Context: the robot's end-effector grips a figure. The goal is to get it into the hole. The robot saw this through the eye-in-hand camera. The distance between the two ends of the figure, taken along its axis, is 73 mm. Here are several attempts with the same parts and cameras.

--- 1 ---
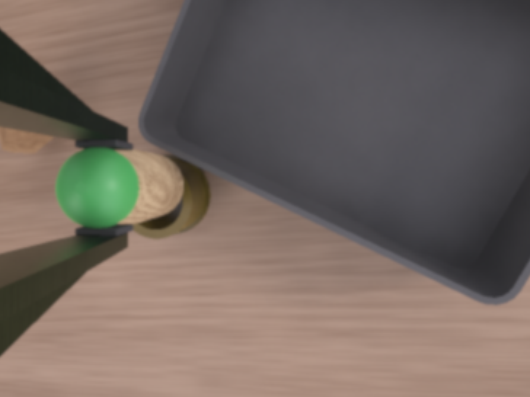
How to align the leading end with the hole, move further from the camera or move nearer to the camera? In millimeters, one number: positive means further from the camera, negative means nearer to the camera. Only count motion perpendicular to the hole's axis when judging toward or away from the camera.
3

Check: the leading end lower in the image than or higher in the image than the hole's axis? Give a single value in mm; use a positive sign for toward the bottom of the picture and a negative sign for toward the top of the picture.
-6
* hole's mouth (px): (154, 199)
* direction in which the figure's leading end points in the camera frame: [0.15, 0.00, 0.99]

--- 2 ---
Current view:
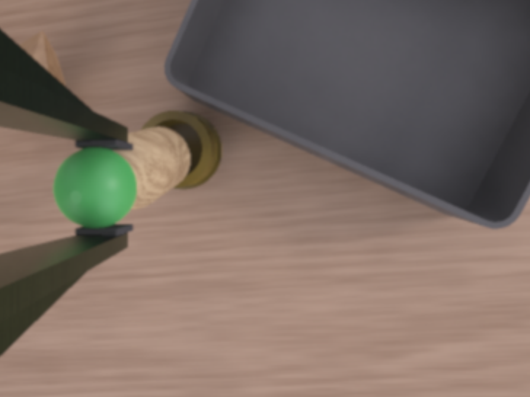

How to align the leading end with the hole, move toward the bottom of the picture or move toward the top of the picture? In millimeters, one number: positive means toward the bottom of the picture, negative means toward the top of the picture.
-4

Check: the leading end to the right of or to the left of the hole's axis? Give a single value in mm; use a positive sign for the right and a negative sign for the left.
-3
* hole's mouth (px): (172, 149)
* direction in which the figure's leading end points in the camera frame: [0.21, -0.19, 0.96]

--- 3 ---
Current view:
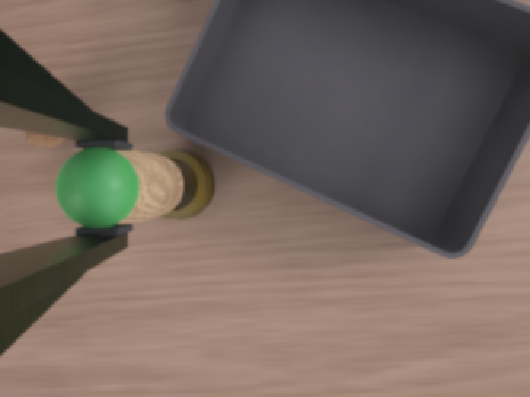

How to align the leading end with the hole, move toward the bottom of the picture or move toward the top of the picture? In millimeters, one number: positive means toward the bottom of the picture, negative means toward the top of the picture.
0

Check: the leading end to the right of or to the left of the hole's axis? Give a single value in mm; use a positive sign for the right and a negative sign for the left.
0
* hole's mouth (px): (171, 184)
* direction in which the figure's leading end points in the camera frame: [0.15, 0.00, 0.99]

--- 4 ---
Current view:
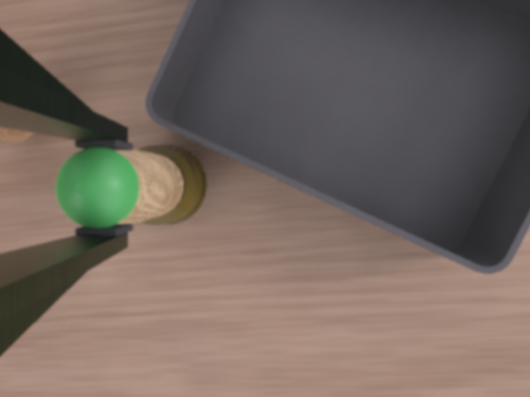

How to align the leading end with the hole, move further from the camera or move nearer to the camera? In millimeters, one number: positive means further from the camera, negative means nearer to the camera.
0

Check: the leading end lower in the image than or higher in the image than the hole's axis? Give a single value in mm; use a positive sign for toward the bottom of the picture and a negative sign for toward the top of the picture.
0
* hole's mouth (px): (154, 185)
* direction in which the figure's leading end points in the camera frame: [0.15, 0.00, 0.99]

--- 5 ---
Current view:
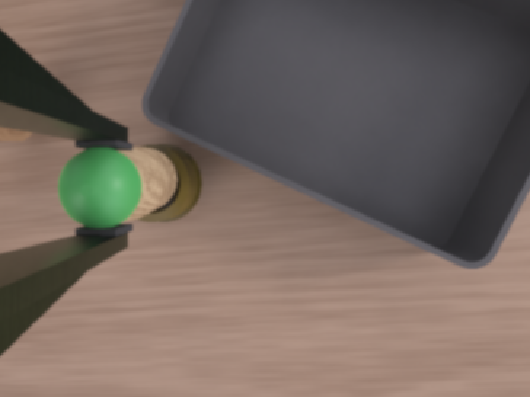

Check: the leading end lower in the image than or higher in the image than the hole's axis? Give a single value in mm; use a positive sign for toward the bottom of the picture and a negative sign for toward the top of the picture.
-2
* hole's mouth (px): (151, 183)
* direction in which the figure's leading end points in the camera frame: [0.08, -0.04, 1.00]
